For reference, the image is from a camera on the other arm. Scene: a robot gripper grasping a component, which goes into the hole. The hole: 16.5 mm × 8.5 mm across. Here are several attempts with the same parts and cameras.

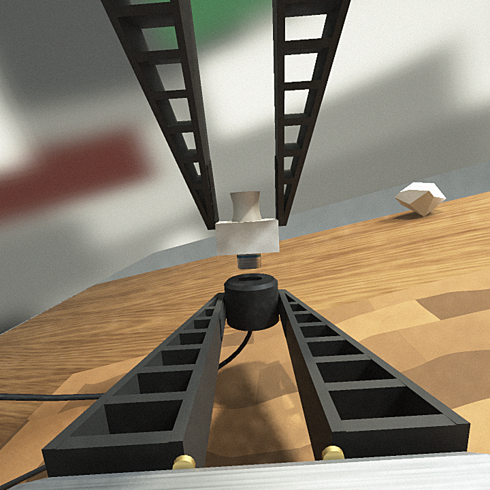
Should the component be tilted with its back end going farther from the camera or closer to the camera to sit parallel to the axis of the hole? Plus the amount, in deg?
closer, 0.2°
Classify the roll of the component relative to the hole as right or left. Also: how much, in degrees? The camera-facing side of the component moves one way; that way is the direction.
0.0°
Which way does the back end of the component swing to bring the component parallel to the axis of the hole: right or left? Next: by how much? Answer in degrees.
right, 0.2°
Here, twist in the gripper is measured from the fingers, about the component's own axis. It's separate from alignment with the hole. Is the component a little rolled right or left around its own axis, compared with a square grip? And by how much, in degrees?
right, 2.5°
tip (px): (249, 267)
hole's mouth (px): (249, 278)
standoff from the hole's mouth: 7 mm

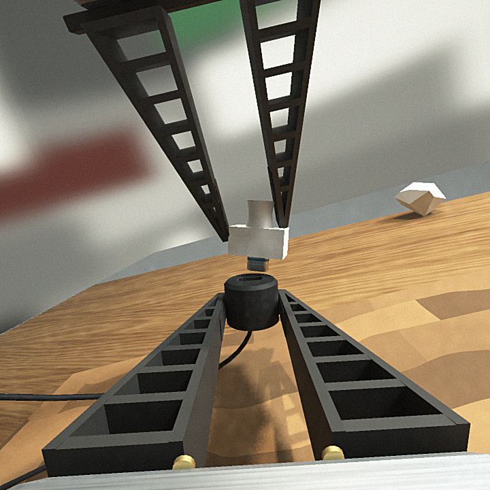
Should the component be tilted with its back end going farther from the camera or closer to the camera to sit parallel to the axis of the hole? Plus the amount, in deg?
closer, 0.5°
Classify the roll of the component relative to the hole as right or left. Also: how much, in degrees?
left, 15.6°
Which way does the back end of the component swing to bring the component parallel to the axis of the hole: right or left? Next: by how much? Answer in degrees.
left, 5.6°
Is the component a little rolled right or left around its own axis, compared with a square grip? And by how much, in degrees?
left, 15.5°
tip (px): (257, 270)
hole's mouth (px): (249, 278)
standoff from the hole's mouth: 2 mm

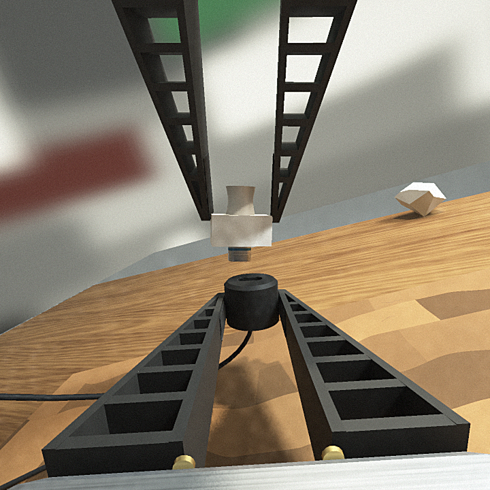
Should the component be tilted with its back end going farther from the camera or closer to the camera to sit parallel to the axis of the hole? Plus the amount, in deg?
farther, 0.4°
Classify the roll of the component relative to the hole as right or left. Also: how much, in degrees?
right, 10.5°
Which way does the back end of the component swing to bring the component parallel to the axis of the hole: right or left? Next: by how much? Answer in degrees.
left, 4.4°
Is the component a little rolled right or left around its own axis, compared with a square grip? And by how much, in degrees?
right, 14.4°
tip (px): (239, 260)
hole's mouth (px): (249, 278)
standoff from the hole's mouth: 11 mm

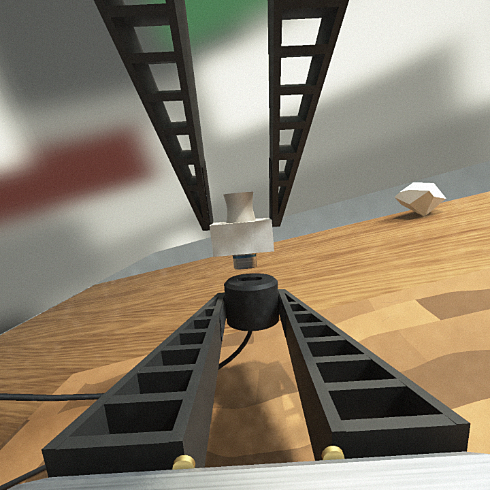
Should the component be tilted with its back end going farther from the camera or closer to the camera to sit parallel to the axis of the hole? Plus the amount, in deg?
farther, 0.5°
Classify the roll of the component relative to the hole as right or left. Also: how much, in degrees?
0.0°
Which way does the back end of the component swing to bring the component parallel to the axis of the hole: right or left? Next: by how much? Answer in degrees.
right, 2.2°
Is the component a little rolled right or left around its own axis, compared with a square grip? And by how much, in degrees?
0.0°
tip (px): (245, 267)
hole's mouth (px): (249, 278)
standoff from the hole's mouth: 7 mm

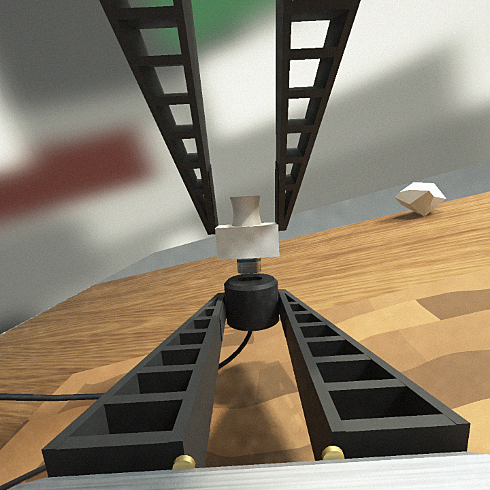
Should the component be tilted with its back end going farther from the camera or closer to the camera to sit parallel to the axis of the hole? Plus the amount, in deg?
0.0°
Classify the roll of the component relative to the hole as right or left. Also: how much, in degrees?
0.0°
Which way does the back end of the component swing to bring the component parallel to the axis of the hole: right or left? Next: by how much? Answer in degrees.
0.0°
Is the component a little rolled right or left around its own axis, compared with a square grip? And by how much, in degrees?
0.0°
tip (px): (249, 271)
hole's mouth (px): (249, 278)
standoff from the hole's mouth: 5 mm
